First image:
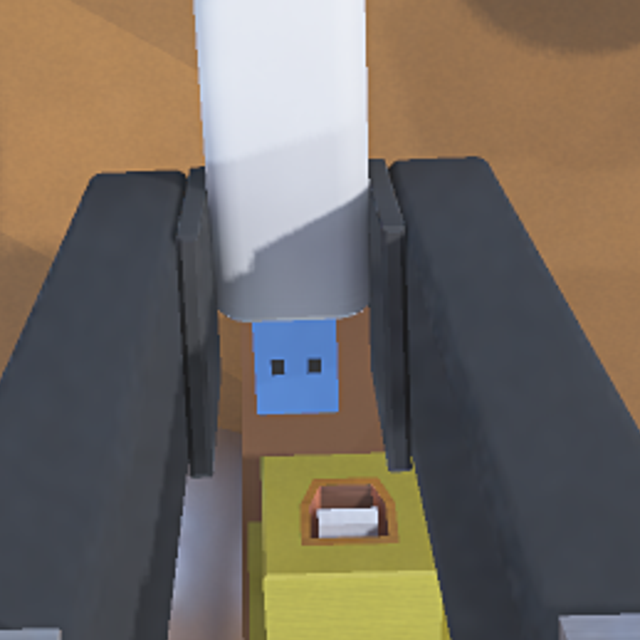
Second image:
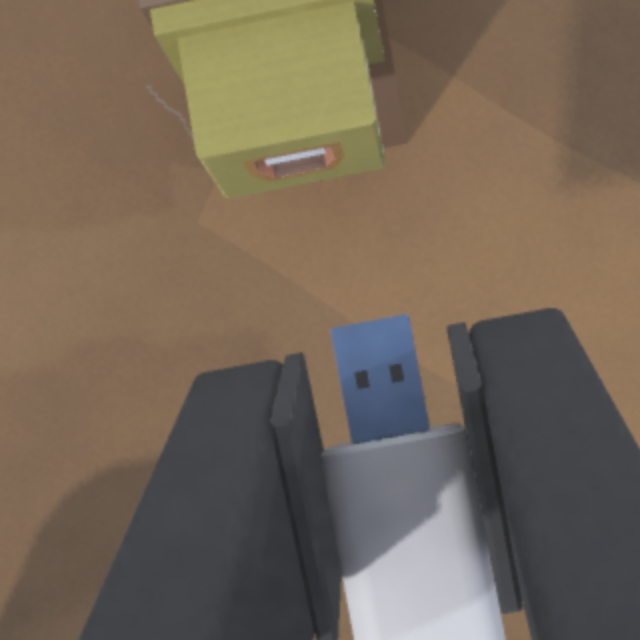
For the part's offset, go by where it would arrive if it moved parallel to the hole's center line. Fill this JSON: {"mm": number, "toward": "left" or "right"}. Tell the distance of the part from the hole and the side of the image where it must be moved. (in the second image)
{"mm": 4.7, "toward": "left"}
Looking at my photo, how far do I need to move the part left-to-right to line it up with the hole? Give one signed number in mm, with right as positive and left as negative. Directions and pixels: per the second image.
-4.7 mm
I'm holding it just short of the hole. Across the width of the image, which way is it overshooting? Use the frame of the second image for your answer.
To the right.
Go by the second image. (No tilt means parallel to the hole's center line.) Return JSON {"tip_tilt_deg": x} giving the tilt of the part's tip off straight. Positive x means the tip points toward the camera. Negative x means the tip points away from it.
{"tip_tilt_deg": 8}
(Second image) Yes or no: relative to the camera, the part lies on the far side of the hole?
No
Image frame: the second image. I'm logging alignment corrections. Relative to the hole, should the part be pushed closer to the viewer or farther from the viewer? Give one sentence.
It should be pushed farther from the viewer.
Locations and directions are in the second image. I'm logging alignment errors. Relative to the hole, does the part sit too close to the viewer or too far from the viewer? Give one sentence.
It sits too close to the viewer.
